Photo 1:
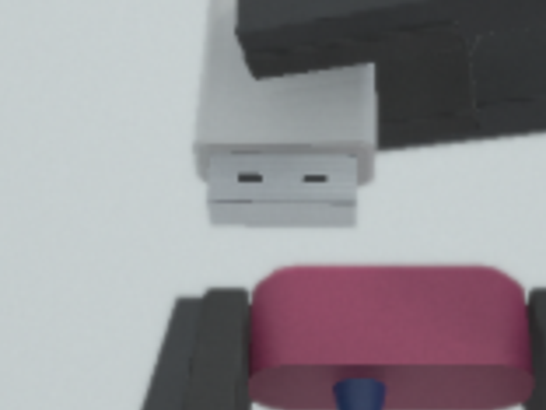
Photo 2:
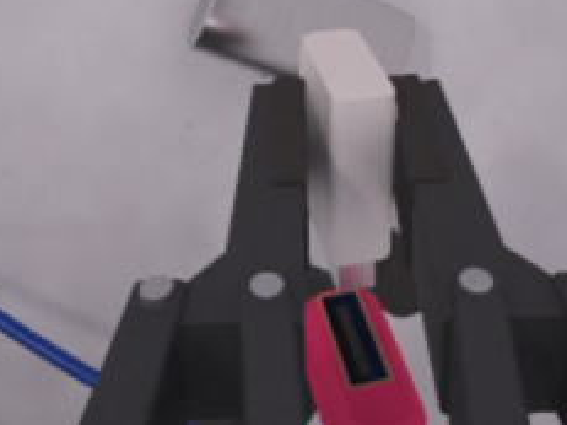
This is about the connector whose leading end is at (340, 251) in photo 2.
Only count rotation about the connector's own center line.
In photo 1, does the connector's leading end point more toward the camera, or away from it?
Toward

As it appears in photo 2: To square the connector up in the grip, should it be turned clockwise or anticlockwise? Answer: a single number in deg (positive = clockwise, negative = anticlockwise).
13

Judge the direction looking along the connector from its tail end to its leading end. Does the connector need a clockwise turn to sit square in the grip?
Yes

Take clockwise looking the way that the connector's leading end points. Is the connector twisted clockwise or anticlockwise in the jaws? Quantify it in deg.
Anticlockwise, 13 degrees

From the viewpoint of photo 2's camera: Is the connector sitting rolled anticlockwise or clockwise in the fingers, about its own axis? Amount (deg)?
Anticlockwise, 13 degrees

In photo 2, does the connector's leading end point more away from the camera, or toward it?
Away
